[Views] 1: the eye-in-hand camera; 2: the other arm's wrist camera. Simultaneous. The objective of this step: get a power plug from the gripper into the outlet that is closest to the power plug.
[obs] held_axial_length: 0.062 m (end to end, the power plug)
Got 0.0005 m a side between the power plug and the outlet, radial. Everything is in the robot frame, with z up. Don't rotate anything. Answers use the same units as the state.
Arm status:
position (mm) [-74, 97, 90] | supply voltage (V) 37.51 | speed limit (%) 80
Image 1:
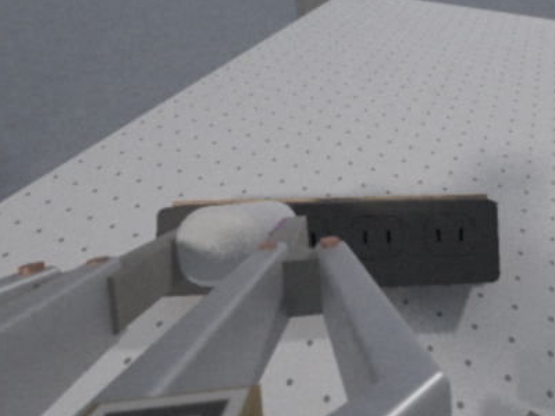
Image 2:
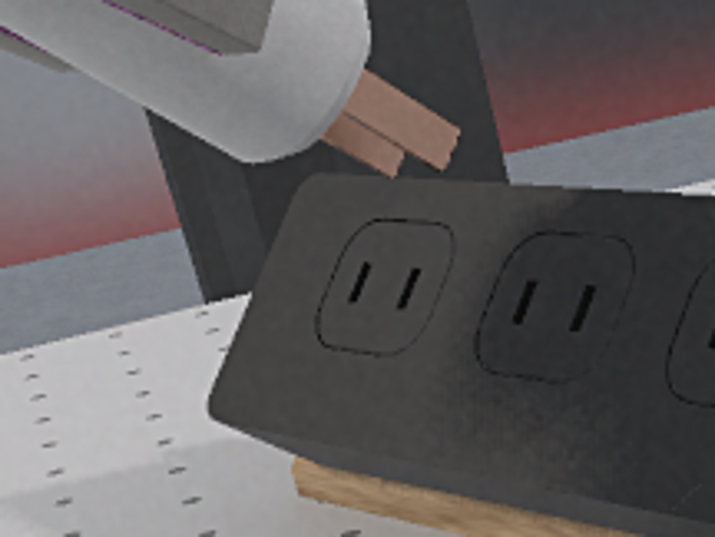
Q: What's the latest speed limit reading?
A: 80%
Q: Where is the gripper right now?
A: [-74, 97, 90]
